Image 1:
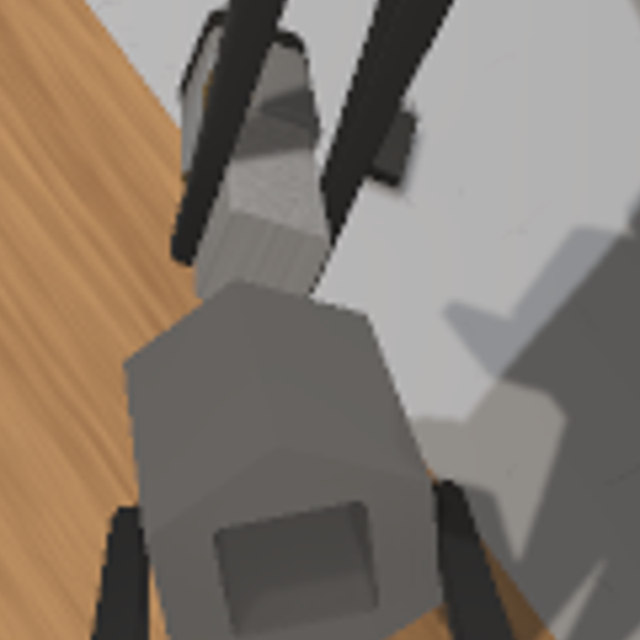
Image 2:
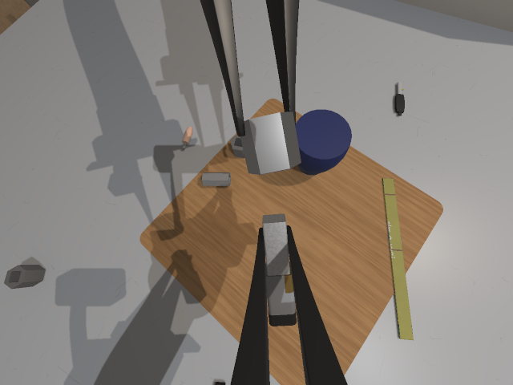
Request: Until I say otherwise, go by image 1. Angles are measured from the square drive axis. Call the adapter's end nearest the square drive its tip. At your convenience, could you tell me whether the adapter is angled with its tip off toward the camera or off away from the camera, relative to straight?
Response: Toward
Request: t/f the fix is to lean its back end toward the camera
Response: true
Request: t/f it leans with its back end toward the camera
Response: false
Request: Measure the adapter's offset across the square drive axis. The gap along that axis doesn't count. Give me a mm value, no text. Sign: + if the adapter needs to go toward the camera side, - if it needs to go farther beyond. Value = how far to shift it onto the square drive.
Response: -2
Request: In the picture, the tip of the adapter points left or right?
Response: left
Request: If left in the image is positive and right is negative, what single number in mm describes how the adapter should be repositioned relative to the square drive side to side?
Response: -2 mm
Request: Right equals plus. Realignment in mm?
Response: 2 mm
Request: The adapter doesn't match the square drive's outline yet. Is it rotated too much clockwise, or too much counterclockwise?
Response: It's rotated too much counterclockwise.
